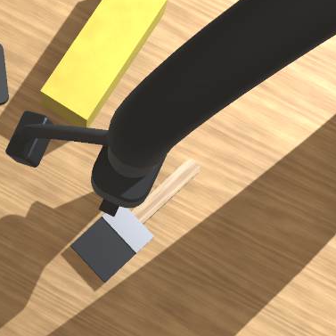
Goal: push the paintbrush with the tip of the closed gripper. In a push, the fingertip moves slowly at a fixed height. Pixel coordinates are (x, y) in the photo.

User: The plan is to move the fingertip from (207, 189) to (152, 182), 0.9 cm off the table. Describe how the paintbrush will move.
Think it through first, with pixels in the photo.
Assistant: In the photo, it goes mostly left.
The center of mass is at (131, 223).
The push's line passes above the center of mass.
Pushing left, above the center of mass, turns it counterclockwise.
Answer: It slides, and turns counterclockwise by about 20° (seen from above).
